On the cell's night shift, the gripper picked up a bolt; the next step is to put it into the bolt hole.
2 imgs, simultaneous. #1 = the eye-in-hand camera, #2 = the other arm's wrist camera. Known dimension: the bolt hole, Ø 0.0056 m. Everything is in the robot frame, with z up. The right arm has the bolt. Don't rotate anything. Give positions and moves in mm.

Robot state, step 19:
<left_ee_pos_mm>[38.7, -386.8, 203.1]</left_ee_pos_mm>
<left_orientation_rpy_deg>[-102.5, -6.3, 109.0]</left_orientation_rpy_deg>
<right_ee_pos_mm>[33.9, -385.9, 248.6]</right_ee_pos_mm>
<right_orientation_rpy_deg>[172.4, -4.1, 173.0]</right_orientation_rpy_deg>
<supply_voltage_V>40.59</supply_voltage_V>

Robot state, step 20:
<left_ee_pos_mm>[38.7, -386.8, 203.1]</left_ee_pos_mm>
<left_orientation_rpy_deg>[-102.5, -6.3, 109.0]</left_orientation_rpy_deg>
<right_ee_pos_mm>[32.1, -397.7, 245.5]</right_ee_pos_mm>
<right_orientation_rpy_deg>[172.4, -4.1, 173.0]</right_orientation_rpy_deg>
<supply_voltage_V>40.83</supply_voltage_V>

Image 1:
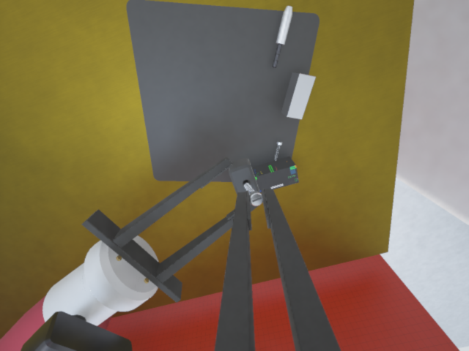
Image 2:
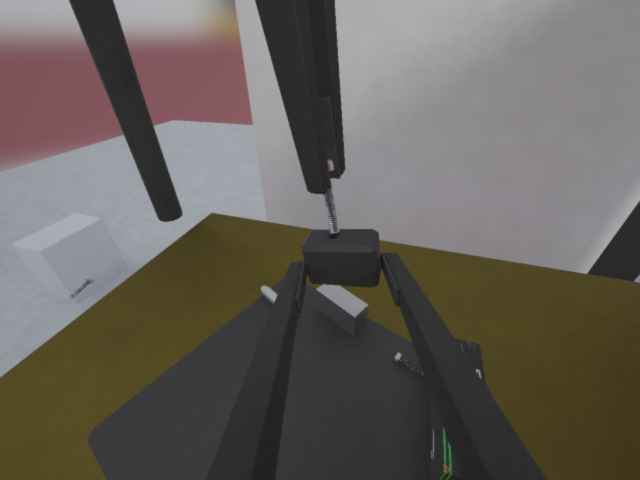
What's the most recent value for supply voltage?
40.83 V

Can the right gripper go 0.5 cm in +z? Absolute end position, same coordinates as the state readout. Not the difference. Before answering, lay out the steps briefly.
Now at [32.1, -397.7, 245.5]
Move by [0.0, 0.0, 5.0]
x: 32.1 + 0.0 = 32.1
y: -397.7 + 0.0 = -397.7
z: 245.5 + 5.0 = 250.5
=> [32.1, -397.7, 250.5]
